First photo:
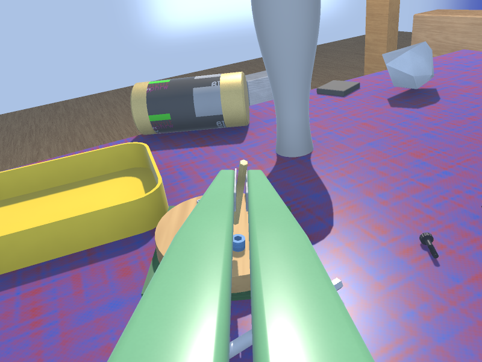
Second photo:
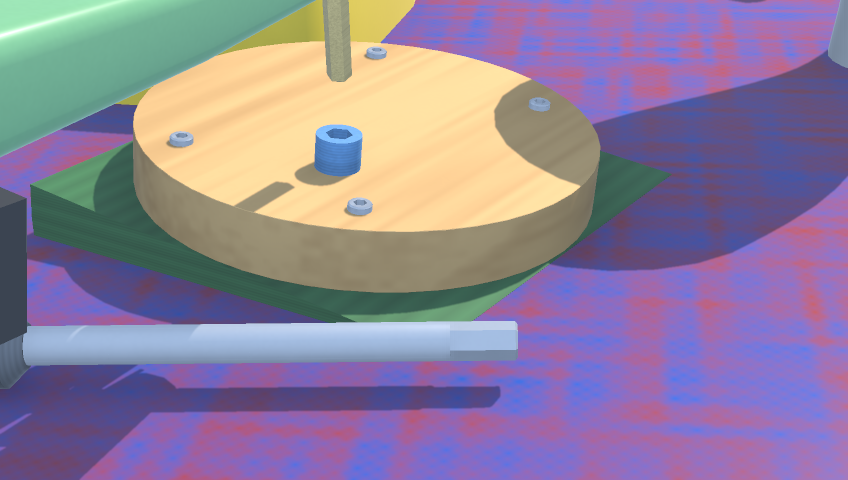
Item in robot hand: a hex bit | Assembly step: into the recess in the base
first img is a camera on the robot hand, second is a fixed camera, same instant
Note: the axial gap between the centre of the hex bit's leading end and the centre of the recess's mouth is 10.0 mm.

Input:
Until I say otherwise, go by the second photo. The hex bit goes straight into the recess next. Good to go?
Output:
No. Swing the hex bit's rear end 5° right and 17° away from the camera, pivoting on its tip. Move the hex bit 1 mm right and 2 mm toward the camera. Then slide it straight in.
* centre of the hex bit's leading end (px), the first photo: (235, 222)
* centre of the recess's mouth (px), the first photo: (238, 238)
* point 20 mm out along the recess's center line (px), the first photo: (237, 208)
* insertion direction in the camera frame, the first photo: [0.00, 0.88, 0.47]
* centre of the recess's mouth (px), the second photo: (339, 133)
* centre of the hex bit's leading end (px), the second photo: (339, 75)
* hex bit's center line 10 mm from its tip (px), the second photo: (337, 29)
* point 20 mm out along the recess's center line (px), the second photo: (345, 25)
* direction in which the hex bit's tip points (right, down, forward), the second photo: [0.00, 0.71, 0.71]
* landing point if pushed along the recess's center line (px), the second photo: (336, 128)
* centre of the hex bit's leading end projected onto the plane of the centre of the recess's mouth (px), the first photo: (235, 236)
